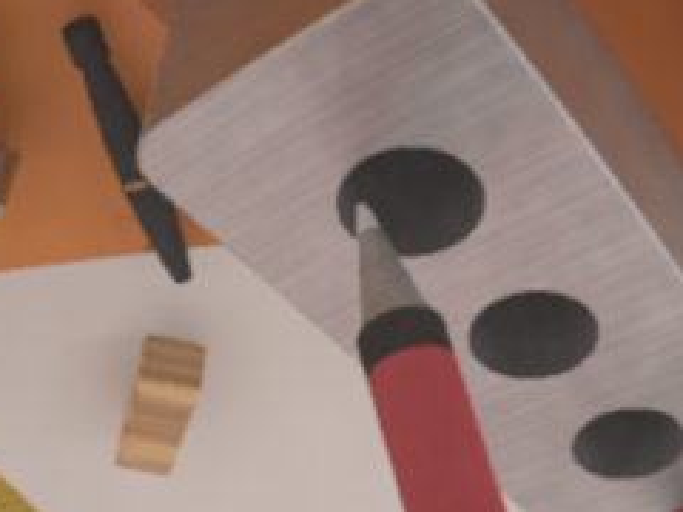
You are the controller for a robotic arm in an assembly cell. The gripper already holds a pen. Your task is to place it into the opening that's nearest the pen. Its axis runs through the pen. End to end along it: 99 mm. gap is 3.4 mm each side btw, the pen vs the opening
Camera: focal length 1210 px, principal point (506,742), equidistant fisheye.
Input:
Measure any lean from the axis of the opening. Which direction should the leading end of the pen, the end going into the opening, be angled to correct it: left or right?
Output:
right
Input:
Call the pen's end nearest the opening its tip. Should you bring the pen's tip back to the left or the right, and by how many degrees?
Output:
The right, 14°
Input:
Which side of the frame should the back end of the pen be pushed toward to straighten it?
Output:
Left
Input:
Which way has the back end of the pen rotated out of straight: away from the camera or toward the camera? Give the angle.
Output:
Away from the camera, 9°
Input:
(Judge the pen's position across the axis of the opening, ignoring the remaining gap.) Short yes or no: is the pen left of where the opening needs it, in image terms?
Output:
Yes
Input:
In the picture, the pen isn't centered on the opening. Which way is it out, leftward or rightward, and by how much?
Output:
Leftward, 5 mm
